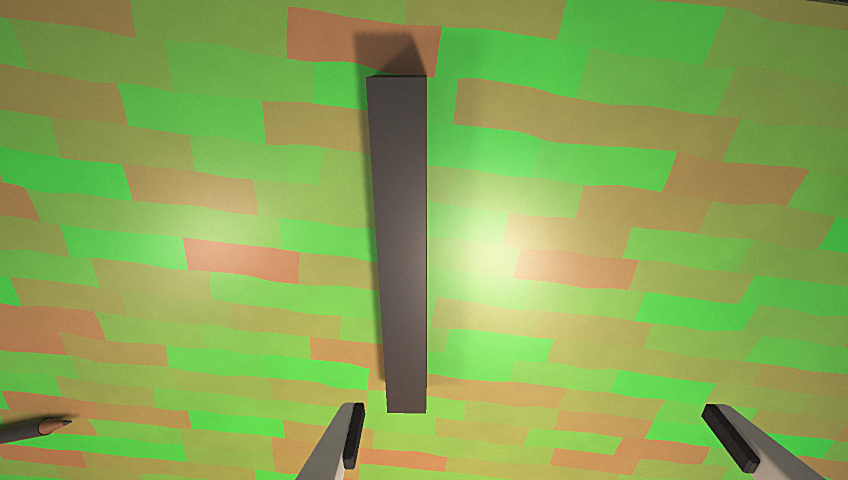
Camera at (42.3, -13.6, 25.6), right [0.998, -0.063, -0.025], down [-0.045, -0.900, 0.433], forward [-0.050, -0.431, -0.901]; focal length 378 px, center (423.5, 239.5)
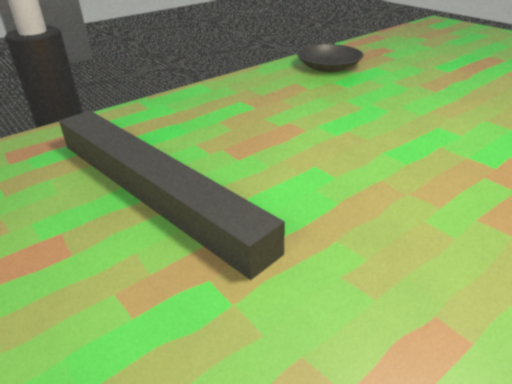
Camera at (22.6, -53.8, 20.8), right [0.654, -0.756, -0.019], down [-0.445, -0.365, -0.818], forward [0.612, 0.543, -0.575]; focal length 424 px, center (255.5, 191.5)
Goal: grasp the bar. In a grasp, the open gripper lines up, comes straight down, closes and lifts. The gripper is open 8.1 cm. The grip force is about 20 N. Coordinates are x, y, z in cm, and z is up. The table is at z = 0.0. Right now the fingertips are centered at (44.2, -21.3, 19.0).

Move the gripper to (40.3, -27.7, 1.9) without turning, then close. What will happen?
It's held firmly, and lifts cleanly.

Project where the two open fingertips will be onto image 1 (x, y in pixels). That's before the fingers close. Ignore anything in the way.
(361, 275) and (472, 275)

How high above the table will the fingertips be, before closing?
1.9 cm

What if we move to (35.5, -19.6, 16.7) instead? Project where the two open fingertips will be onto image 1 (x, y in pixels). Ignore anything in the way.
(74, 306) and (350, 305)

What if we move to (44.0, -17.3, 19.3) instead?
(323, 271) and (752, 268)

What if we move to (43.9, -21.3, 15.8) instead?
(370, 323) and (624, 323)

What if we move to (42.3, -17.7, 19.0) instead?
(252, 284) and (651, 281)

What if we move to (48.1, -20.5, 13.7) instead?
(495, 265) and (727, 263)

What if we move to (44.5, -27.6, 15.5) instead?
(407, 443) and (612, 445)
